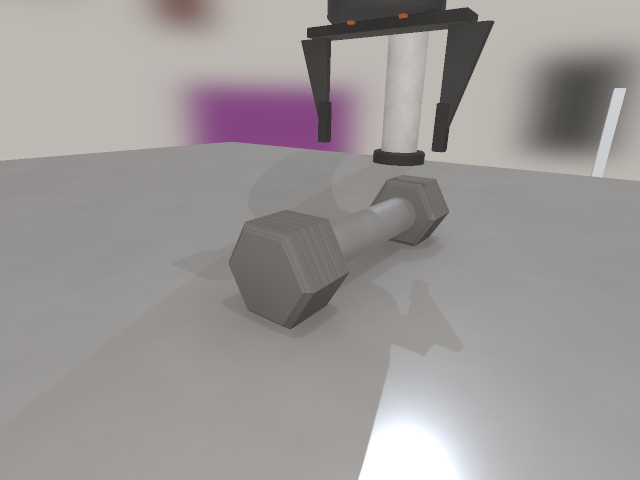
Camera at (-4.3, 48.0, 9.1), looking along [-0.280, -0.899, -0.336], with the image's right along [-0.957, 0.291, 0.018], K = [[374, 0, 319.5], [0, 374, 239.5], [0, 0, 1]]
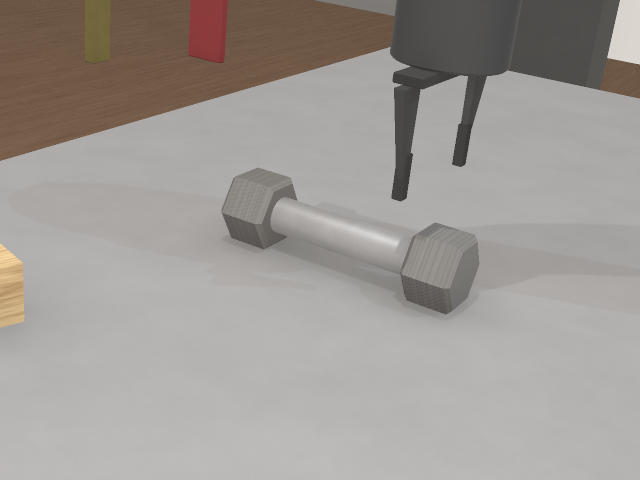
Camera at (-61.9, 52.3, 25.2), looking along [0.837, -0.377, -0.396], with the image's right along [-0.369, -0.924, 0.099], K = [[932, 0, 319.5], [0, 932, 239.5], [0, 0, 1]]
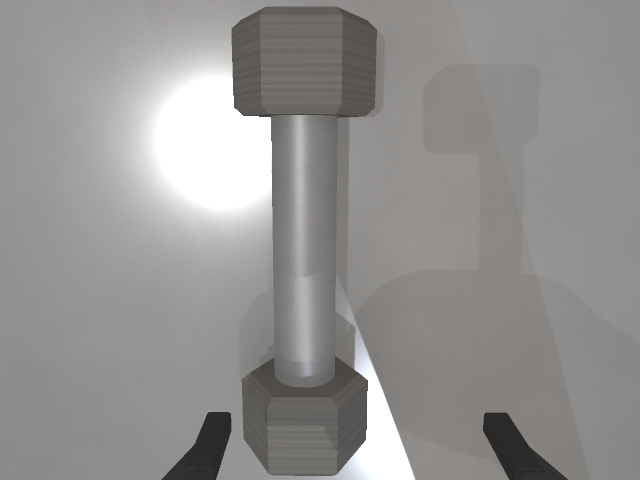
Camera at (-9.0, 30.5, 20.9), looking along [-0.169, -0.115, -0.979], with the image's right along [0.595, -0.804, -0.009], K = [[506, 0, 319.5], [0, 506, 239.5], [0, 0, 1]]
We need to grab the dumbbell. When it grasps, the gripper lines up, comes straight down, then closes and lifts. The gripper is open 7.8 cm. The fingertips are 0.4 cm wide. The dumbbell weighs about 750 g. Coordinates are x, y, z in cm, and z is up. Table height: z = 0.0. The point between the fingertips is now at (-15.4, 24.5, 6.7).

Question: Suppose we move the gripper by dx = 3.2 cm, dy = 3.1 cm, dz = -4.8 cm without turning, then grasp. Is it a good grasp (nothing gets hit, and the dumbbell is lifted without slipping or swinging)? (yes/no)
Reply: yes

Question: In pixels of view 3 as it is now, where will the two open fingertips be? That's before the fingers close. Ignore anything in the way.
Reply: (235, 250) and (437, 249)

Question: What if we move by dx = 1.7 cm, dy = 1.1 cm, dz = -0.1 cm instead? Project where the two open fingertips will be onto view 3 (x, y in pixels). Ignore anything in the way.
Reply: (232, 359) and (488, 359)

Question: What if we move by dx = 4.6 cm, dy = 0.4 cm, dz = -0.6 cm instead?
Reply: (308, 293) and (563, 293)

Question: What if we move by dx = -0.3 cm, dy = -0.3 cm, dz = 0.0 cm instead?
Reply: (235, 433) and (485, 433)

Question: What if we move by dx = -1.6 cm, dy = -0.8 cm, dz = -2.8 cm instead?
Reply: (240, 421) and (449, 422)

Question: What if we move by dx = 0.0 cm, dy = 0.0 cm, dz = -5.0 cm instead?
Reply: (253, 353) and (445, 353)

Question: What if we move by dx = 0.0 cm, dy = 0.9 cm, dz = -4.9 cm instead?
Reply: (235, 341) and (428, 341)

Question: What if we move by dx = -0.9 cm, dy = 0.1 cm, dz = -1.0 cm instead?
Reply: (220, 423) and (455, 423)
